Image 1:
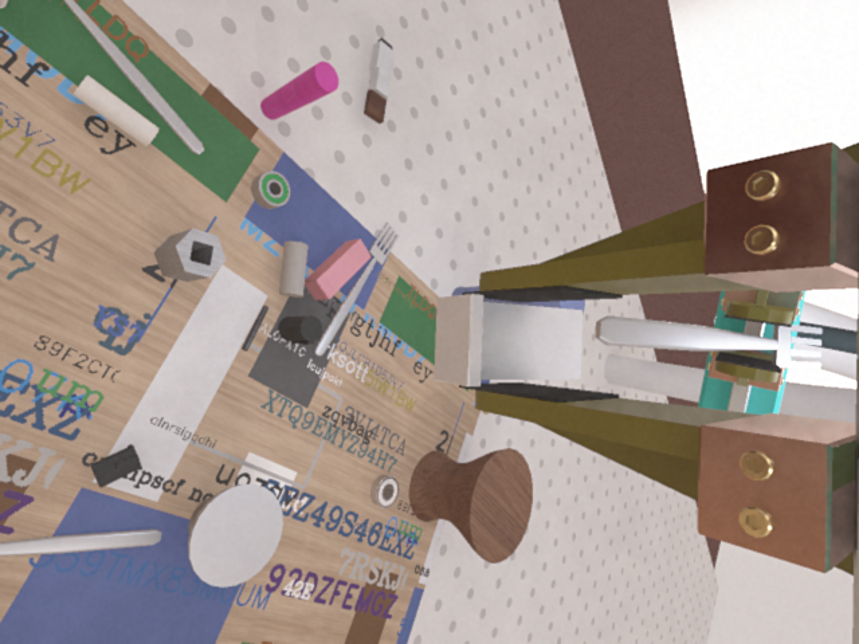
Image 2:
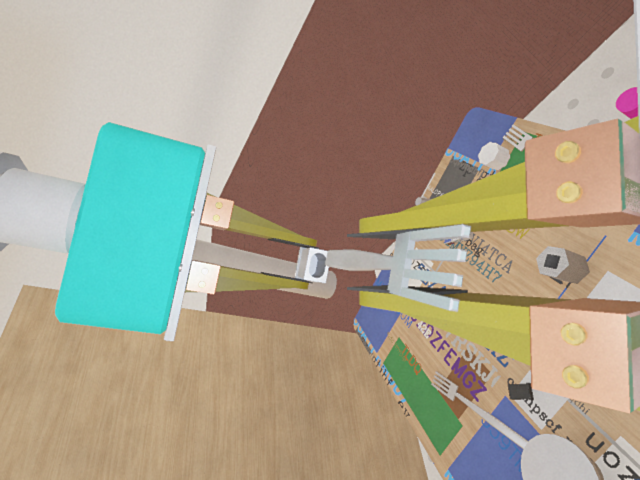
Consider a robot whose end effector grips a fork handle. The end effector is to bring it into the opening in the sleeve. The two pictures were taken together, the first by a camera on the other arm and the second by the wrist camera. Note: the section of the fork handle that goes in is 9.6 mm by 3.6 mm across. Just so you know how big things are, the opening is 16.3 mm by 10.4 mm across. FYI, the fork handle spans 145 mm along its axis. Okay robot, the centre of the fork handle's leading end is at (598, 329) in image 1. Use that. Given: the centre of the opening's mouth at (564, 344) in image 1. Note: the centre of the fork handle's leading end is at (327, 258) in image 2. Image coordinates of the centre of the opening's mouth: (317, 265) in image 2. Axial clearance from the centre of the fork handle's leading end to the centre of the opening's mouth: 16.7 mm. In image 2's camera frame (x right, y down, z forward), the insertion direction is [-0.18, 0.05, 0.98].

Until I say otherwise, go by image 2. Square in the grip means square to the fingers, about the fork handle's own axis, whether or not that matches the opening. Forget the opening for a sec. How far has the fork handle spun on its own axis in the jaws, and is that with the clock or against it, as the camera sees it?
10 degrees with the clock
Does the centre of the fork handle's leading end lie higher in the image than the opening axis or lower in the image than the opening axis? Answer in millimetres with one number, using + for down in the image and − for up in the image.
-4.5
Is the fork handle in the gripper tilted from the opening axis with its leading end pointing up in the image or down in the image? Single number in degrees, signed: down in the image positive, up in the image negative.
-1
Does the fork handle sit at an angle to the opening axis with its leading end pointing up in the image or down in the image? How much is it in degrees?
Up, 1°
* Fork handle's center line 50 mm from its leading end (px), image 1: (693, 337)
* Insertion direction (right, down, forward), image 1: [-0.87, -0.05, -0.50]
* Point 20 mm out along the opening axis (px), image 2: (323, 266)
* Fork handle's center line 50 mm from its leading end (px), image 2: (349, 259)
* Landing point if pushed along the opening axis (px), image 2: (322, 258)
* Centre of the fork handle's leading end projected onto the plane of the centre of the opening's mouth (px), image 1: (559, 327)
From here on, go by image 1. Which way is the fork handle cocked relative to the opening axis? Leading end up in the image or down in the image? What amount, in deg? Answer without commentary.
Up, 1°
